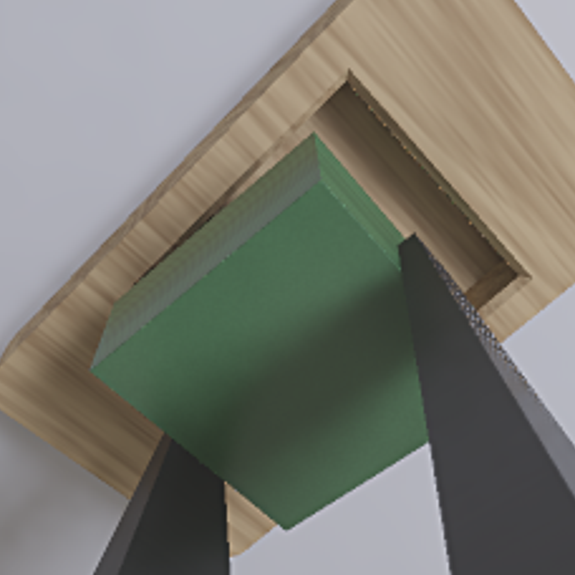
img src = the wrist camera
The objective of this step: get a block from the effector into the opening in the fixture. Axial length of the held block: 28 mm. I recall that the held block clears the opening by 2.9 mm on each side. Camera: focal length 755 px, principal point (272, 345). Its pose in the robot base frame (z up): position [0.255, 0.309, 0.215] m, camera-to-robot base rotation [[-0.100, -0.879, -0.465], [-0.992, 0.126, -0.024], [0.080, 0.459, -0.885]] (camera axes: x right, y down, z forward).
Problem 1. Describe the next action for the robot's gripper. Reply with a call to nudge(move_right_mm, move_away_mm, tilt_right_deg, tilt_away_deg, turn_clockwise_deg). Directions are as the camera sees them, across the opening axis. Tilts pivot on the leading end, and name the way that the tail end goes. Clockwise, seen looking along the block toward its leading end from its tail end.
nudge(10.9, 0.4, 6, -3, -3)
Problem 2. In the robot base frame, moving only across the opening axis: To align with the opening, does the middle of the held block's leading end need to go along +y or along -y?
-y
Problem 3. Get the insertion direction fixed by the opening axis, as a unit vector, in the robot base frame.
[0.00, 0.00, -1.00]
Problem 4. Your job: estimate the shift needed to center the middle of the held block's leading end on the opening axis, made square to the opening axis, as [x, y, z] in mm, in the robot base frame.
[2.0, -10.8, 0.0]
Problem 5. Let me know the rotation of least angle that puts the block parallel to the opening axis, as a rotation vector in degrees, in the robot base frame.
[5, 4, 0]
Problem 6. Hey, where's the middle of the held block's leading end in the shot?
(297, 312)
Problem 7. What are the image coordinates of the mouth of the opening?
(336, 282)
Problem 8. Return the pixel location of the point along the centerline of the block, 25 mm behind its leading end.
(300, 373)
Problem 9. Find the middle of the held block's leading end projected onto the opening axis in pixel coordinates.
(342, 298)
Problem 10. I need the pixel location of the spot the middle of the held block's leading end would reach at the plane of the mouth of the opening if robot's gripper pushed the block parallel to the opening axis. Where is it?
(292, 295)
